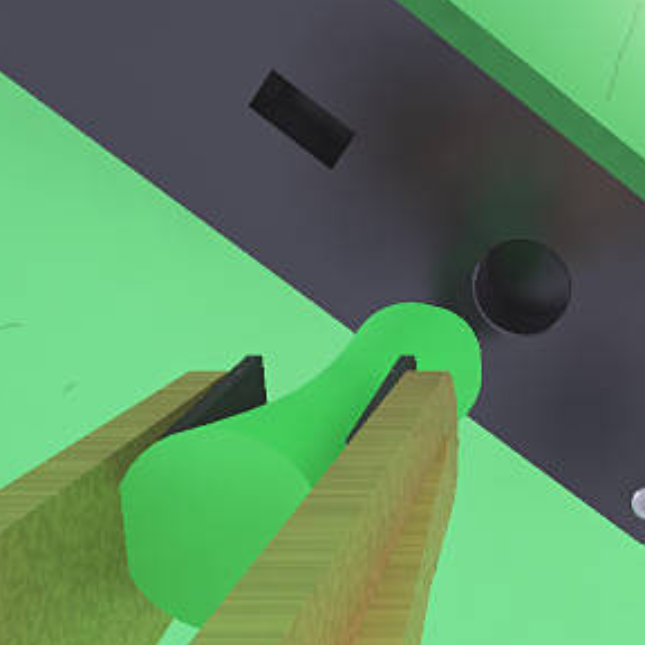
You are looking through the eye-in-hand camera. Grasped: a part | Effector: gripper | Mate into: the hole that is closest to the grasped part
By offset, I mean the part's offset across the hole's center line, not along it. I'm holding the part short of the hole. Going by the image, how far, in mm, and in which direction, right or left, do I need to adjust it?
8.5 mm, right
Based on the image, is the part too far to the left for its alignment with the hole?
Yes
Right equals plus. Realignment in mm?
8.5 mm
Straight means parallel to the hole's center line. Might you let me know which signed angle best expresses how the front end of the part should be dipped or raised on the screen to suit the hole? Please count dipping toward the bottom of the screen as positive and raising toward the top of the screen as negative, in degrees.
-5°
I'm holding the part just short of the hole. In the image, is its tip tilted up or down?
Down
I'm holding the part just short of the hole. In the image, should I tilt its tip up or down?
Up
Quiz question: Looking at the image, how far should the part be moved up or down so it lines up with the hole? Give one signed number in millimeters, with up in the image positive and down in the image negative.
+4.8 mm
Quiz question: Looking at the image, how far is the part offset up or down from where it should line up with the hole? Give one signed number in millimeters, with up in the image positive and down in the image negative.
-4.8 mm
